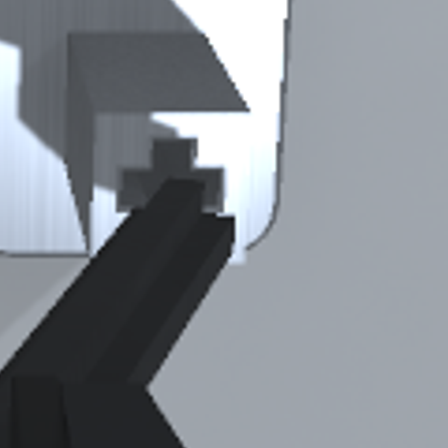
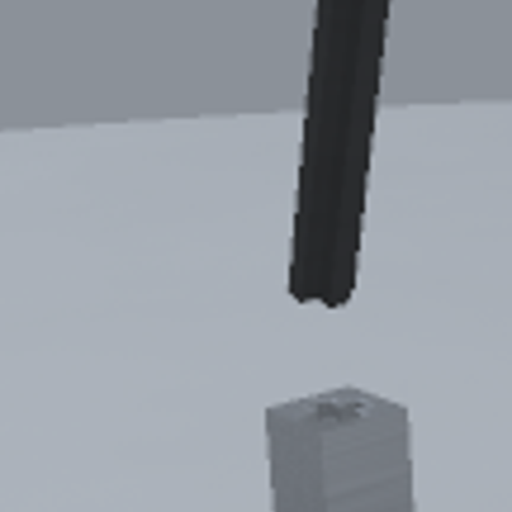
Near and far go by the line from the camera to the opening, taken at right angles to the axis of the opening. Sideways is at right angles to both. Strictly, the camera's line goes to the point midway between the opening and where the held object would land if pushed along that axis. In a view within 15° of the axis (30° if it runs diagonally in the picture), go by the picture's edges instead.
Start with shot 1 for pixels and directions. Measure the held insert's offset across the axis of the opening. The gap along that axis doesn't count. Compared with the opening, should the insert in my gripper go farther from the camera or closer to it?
It should go farther from the camera.

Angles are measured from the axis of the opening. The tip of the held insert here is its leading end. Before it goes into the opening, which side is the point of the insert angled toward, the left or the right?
It's angled toward the right.

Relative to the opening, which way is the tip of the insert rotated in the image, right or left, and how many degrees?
Right, 16 degrees

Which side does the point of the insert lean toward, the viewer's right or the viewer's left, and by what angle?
The viewer's right, 16°

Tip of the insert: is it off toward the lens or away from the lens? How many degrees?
Away from the lens, 8°

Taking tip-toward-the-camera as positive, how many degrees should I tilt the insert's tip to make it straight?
8 degrees
